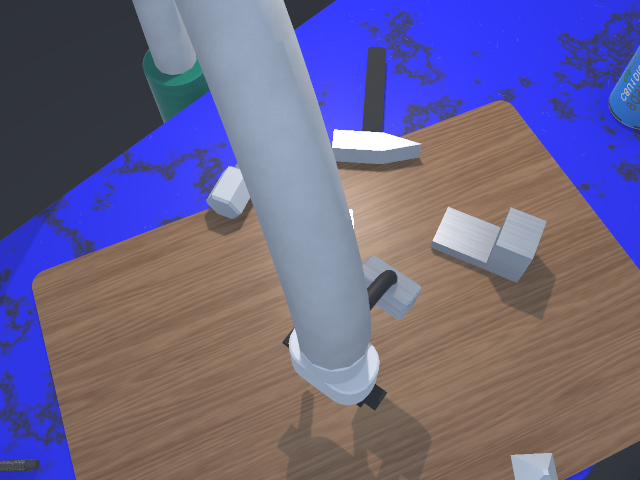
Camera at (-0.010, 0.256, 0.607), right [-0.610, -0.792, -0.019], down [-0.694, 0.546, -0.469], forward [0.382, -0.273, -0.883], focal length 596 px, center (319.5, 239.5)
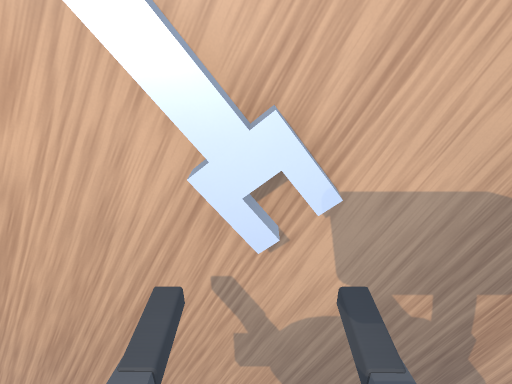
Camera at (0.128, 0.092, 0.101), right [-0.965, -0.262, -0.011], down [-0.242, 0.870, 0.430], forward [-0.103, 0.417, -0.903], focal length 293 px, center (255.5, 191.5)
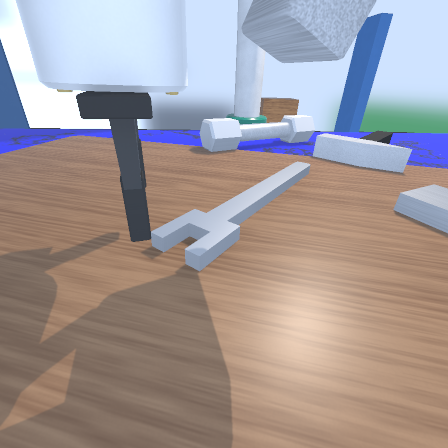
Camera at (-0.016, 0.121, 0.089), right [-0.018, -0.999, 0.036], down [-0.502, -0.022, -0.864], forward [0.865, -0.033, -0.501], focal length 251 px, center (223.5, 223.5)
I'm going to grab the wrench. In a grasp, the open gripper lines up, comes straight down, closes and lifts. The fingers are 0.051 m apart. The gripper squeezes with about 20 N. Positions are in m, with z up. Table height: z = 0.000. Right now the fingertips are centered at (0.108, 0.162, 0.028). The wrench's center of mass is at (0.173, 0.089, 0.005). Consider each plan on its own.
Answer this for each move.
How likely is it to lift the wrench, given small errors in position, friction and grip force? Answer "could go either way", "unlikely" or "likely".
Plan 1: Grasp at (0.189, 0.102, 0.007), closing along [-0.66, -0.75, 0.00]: unlikely
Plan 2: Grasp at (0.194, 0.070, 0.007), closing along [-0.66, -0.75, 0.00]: likely
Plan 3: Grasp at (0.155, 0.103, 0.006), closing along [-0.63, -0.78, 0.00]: likely
